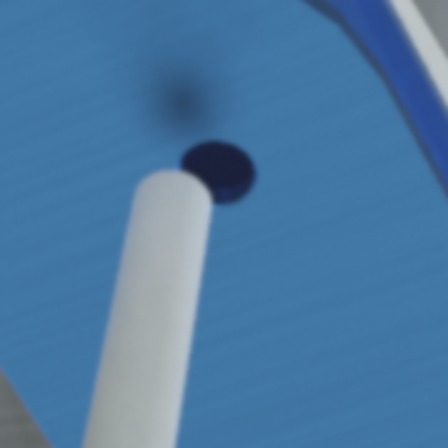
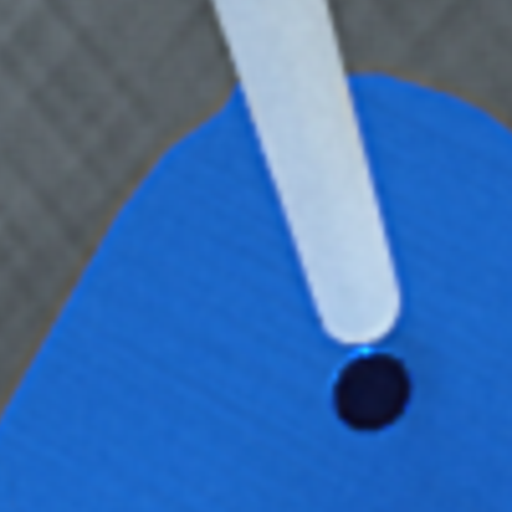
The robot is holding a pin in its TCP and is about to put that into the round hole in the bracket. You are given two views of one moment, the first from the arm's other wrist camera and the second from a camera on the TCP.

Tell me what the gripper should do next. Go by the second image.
Move the pin 0.1 cm to the left and 0.3 cm nearer to the camera. Then guide it straight in.

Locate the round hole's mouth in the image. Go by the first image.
[216, 174]

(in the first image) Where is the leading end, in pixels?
[173, 197]

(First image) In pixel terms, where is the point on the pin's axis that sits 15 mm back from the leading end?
[151, 322]

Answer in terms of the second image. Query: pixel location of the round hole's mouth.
[371, 390]

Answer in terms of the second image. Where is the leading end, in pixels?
[360, 309]

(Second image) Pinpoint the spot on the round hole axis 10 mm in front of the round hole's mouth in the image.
[349, 331]

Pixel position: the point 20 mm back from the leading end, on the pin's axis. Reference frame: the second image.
[314, 150]

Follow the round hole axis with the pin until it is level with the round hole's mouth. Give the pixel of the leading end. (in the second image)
[372, 344]

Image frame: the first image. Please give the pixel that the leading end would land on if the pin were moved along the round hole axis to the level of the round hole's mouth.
[179, 153]
